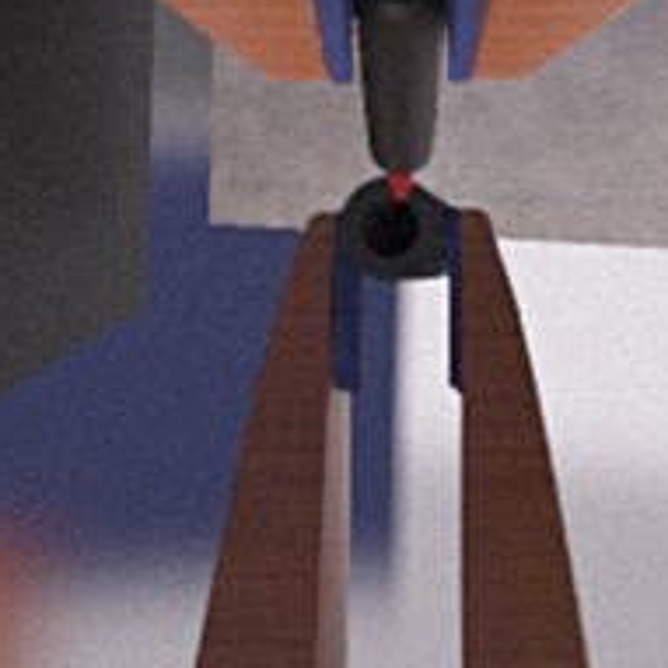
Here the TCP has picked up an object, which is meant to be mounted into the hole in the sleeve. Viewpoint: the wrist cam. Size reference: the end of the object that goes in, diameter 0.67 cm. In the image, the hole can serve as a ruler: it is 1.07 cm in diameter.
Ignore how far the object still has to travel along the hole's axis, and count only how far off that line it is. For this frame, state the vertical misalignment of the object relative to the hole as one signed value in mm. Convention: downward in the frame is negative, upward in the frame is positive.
+4.5 mm
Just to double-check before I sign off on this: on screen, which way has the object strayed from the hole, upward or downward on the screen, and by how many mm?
Upward, 4.5 mm
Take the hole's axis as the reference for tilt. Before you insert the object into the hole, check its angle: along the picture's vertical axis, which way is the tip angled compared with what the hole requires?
Down
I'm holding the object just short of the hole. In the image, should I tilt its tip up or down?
Up
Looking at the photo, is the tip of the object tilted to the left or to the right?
To the left.
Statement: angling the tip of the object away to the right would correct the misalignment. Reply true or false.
true
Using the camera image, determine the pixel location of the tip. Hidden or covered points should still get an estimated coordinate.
(401, 196)
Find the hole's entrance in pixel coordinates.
(389, 227)
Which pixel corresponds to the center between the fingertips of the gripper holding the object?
(399, 8)
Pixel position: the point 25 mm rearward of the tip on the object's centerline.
(400, 154)
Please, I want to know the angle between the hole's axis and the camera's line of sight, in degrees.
10°
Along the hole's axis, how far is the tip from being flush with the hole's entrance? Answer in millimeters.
Hard to tell when looking along the axis: roughly 6 to 26 mm. A look from the side would help.
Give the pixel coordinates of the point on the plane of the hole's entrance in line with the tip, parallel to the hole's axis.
(411, 201)
